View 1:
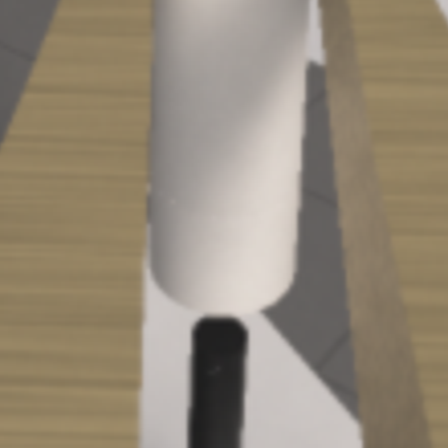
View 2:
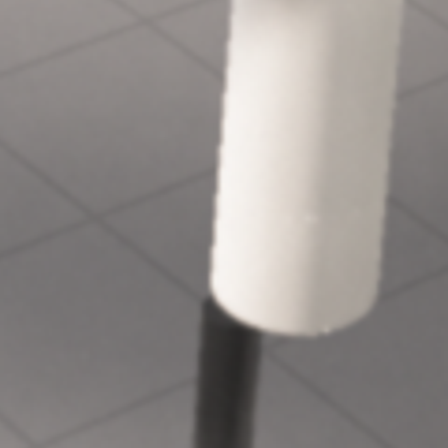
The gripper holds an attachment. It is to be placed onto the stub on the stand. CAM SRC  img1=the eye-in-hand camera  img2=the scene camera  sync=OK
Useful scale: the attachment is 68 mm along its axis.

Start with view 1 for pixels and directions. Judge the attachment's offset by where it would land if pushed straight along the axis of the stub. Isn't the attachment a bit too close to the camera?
No
